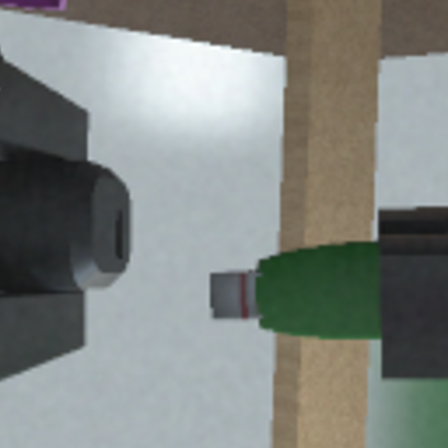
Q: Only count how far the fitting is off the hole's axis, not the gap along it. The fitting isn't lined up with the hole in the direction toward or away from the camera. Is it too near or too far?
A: Too near
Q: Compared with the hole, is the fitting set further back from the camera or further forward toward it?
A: Further forward
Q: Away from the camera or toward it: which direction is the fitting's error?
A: Toward the camera.
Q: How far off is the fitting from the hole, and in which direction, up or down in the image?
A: 9.7 mm down
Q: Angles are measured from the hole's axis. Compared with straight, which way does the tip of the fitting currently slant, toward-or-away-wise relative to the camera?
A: Away from the camera
